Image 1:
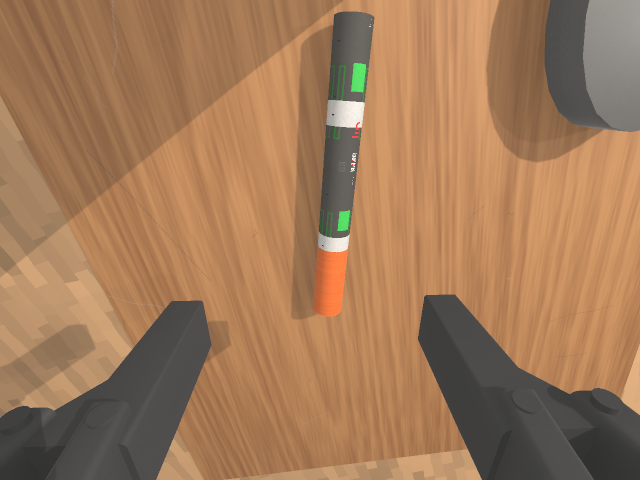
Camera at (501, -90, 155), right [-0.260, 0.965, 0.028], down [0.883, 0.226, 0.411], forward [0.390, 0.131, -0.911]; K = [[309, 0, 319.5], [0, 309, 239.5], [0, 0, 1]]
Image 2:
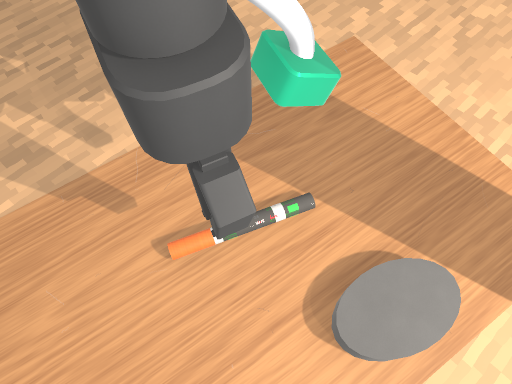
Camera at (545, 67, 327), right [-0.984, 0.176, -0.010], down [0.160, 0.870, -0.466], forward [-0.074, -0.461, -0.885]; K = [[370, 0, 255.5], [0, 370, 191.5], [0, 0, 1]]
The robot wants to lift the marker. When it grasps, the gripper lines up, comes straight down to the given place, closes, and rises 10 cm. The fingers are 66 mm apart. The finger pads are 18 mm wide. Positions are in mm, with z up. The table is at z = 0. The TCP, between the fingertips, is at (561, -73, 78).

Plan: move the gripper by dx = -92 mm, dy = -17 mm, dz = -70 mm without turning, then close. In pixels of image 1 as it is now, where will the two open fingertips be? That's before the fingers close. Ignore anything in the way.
(245, 13) and (412, 13)

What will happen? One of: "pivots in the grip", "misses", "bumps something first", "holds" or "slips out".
holds

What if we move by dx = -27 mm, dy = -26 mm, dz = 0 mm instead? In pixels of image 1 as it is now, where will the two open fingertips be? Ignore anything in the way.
(117, 224) and (368, 220)

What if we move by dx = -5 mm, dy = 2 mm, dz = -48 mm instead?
(245, 244) and (393, 241)

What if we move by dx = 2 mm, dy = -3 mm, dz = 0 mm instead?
(195, 326) and (409, 321)
